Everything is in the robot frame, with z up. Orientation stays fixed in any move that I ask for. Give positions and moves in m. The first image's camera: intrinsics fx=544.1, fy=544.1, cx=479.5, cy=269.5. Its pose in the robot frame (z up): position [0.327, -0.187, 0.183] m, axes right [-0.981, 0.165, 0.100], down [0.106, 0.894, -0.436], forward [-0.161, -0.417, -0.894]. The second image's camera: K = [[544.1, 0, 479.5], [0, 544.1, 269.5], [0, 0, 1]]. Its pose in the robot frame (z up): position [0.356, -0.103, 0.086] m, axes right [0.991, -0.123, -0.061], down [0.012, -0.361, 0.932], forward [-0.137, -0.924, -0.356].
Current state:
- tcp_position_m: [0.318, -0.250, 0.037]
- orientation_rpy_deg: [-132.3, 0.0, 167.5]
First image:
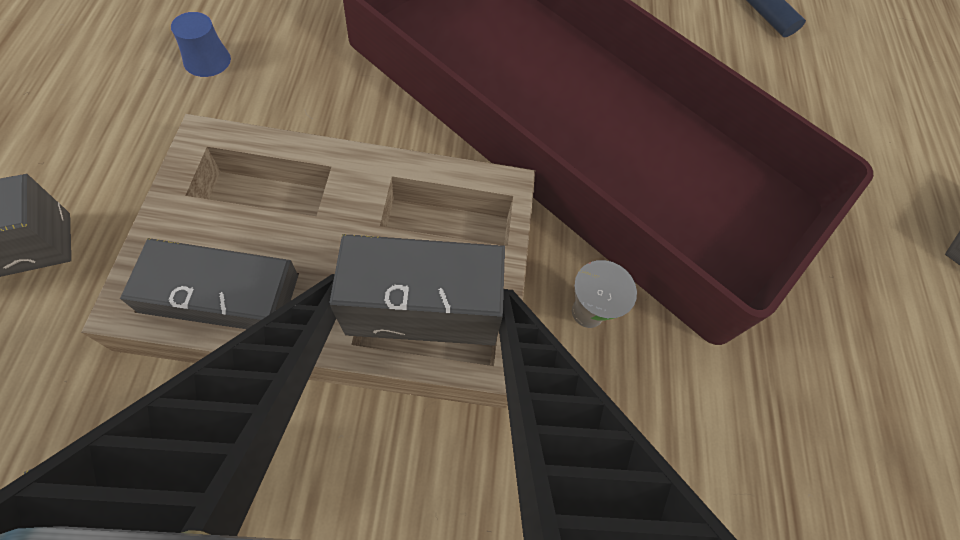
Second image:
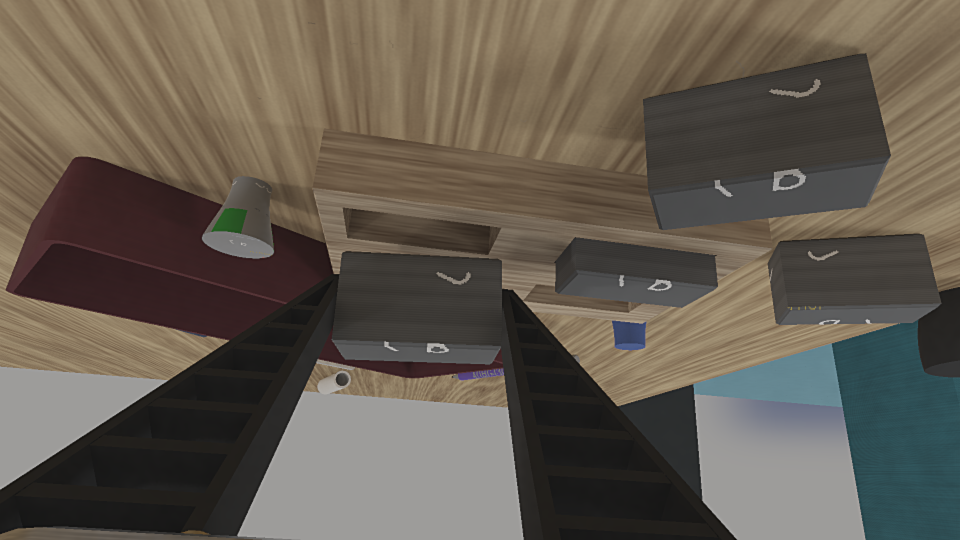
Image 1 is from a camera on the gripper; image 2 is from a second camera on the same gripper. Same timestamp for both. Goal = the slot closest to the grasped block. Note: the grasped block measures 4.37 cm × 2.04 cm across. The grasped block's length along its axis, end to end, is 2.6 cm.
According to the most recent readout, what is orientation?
[-132.3, 0.0, 167.5]
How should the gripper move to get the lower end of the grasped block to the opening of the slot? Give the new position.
[0.317, -0.249, 0.027]
